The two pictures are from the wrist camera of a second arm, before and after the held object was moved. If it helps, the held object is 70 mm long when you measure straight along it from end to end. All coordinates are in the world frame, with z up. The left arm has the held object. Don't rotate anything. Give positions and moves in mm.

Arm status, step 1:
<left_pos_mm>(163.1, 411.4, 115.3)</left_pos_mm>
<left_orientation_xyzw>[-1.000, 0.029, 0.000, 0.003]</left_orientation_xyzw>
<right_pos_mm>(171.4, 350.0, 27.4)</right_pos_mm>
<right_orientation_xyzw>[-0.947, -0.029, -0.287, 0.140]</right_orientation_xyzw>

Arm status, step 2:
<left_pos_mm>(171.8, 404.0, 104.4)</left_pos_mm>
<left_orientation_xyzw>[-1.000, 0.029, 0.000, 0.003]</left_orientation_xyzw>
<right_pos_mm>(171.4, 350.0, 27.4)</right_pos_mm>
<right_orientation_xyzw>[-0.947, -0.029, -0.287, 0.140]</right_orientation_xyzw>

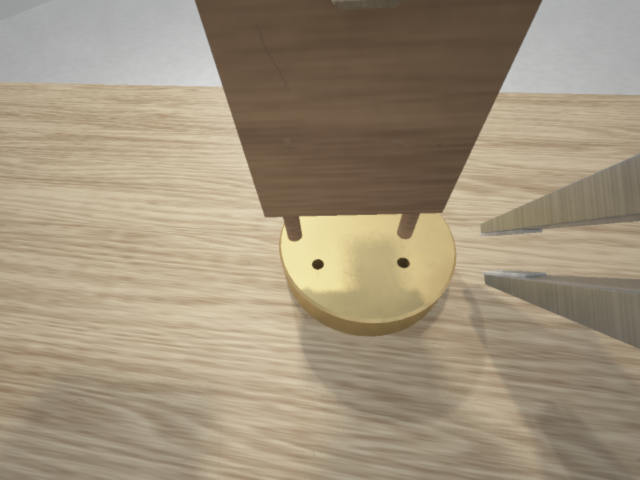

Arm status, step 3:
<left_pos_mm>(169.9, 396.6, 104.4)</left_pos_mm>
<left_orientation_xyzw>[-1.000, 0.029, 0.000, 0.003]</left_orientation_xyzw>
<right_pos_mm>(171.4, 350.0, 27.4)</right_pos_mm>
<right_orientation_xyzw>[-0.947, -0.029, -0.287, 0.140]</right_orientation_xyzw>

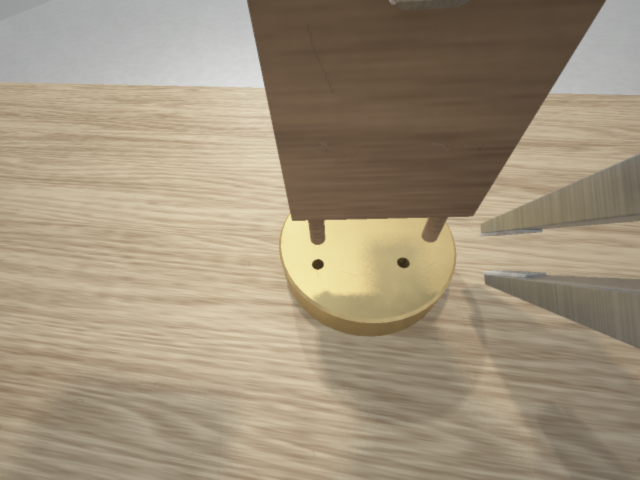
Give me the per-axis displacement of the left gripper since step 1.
(6.8, -14.8, -10.9)
